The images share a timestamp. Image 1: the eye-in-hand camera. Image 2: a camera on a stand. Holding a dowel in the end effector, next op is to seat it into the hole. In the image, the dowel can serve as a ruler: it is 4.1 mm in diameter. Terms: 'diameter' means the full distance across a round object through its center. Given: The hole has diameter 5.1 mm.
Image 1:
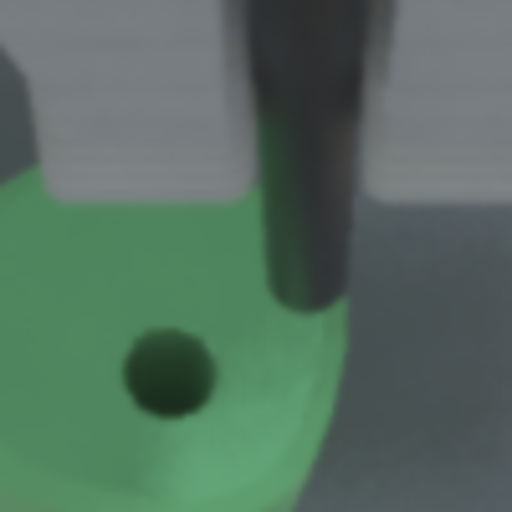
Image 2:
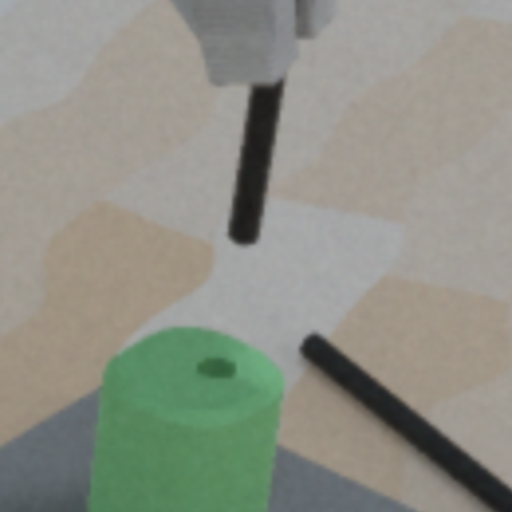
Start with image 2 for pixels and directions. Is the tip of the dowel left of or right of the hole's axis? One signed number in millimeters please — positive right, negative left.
1.1
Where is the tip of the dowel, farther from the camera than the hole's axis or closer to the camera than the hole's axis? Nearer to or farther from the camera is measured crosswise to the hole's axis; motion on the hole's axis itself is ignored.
farther
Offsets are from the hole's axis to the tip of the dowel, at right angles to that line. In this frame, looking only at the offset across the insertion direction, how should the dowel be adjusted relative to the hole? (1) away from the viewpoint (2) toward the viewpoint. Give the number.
2
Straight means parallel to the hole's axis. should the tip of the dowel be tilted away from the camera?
no
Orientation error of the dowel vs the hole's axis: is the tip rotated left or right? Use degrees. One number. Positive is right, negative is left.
-1
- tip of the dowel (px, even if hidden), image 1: x=307, y=276
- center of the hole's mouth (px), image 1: x=170, y=372
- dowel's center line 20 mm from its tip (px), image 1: x=307, y=162
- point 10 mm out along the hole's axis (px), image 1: x=178, y=322
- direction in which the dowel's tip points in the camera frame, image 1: [0.00, 0.12, 0.99]
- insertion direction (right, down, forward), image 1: [-0.09, 0.18, 0.98]
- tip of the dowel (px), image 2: x=242, y=239
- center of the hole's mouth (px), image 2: x=216, y=367
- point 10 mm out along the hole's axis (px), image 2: x=225, y=298
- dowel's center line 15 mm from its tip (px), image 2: x=258, y=139
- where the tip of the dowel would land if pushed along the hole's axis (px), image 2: x=228, y=344
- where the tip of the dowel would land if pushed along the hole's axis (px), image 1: x=281, y=356
